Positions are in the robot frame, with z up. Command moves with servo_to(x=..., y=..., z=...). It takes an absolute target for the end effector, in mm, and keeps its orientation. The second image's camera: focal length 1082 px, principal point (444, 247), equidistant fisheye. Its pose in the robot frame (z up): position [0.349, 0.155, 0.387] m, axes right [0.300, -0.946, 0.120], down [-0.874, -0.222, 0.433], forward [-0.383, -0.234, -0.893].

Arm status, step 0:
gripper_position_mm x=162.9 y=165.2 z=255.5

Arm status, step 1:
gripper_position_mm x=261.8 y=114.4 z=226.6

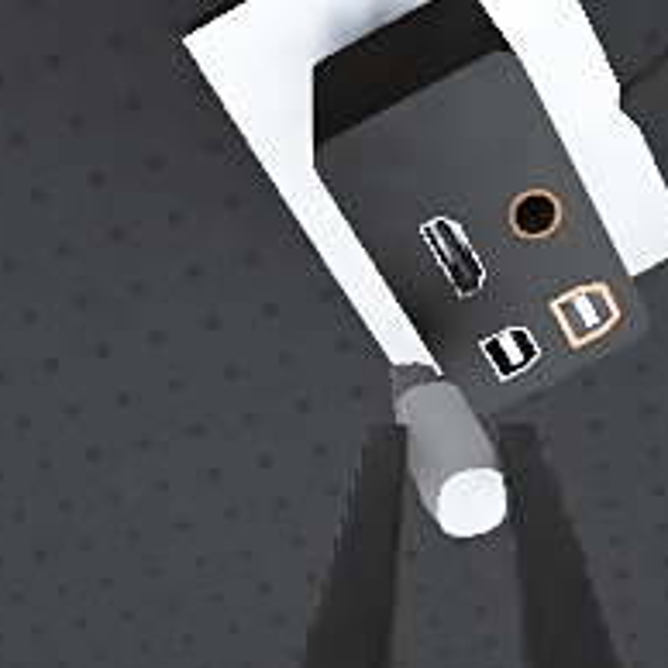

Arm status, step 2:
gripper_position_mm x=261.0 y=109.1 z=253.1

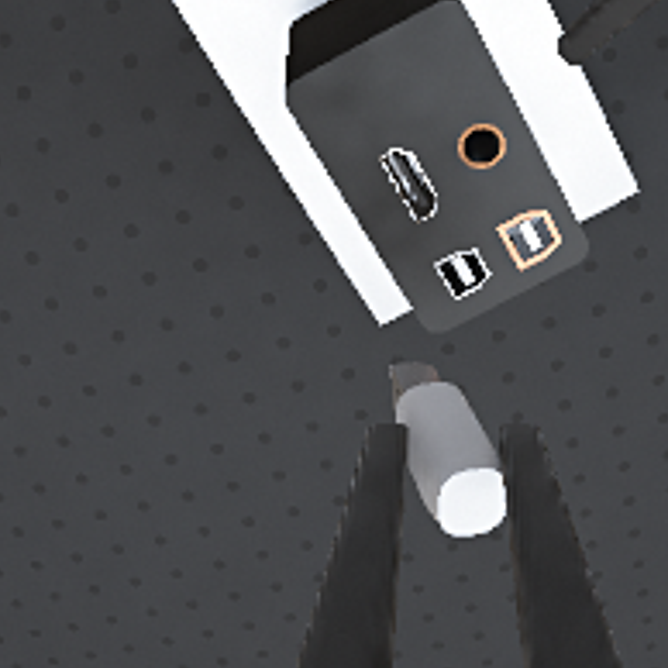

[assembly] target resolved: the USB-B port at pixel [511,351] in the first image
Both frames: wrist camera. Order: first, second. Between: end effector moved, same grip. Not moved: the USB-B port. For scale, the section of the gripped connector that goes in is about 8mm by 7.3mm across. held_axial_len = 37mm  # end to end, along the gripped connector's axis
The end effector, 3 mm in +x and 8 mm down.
servo_to(x=264.0, y=109.1, z=245.1)
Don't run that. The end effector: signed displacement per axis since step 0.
x=98.1 y=-56.1 z=-2.4
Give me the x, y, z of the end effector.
x=261.0 y=109.1 z=253.1
